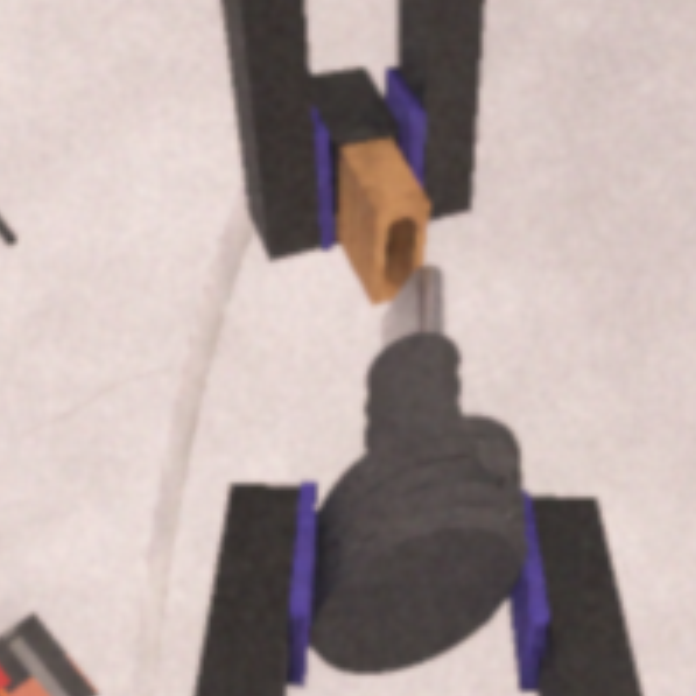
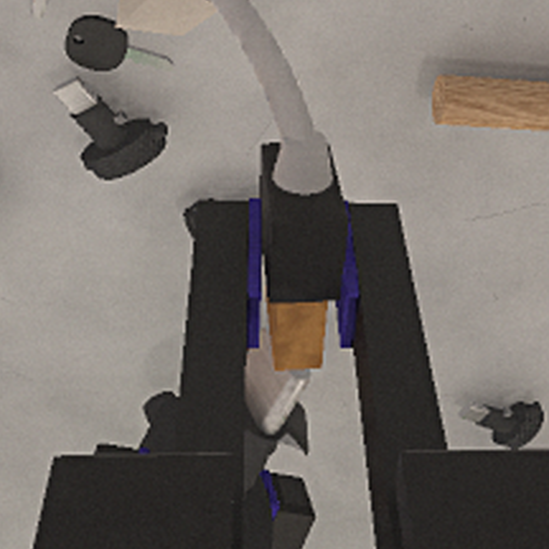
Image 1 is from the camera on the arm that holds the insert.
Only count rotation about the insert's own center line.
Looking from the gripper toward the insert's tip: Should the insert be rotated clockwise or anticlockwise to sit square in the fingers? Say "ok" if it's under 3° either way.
Anticlockwise
